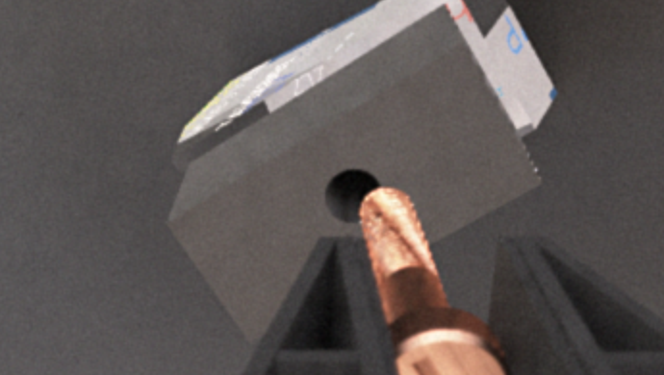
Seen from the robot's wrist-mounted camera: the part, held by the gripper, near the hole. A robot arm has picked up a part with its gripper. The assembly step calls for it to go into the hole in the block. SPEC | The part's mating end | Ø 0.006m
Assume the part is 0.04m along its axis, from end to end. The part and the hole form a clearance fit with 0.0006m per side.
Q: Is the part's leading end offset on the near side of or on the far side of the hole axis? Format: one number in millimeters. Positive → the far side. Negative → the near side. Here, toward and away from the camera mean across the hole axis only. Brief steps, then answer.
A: Tip at [385, 211], hole at [353, 196]
Gap along the axis ≈ 15.8 mm
Pushed straight in, it lands at [381, 168]
Its miss has a component of 24.8 px to the near side
Scale that way ≈ 7.64 px/mm
Offset = 24.8 / 7.64 = 3.2 mm
So: -3.2

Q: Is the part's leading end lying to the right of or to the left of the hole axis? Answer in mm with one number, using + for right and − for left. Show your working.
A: Tip at [385, 211], hole at [353, 196]
Gap along the axis ≈ 15.8 mm
Pushed straight in, it lands at [381, 168]
Its miss has a component of 29.9 px right
Scale that way ≈ 8.14 px/mm
Offset = 29.9 / 8.14 = 3.7 mm
So: +3.7

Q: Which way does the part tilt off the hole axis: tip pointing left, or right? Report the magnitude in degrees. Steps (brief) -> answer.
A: Tip at [385, 211]
30 mm back along its center line: [423, 336]
If it were straight, that would be at [397, 324]
The difference has a component of 25.8 px right
At about 11.51 px/mm, that's 25.8 / 11.51 = 2.2 mm
Its rear end leans asin(2.2 / 30) = 4° that way, so its tip points left
So: 4 deg left

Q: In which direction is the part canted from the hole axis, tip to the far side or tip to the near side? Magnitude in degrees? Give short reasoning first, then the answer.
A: If it were straight, the part would be seen about 20° from end-on
It's seen about 23° from end-on
Its rear end leans 23 - 20 = 3° to the far side, so its tip points to the near side
So: 3 deg to the near side

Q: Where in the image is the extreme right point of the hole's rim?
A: [382, 193]

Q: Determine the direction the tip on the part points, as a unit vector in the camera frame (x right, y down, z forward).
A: [0.07, -0.49, 0.87]

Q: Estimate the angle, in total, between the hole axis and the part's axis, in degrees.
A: 5
